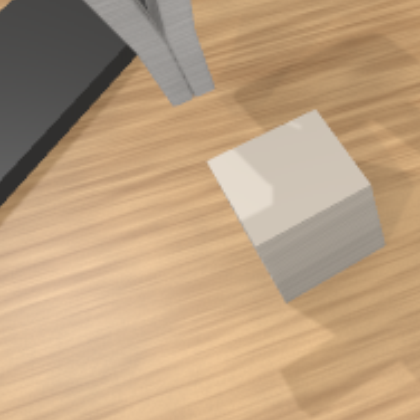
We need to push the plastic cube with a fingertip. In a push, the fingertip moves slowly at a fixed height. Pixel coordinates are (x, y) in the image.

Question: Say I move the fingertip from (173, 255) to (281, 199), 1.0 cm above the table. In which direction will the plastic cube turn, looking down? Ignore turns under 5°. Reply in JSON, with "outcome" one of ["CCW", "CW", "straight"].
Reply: {"outcome": "CW"}
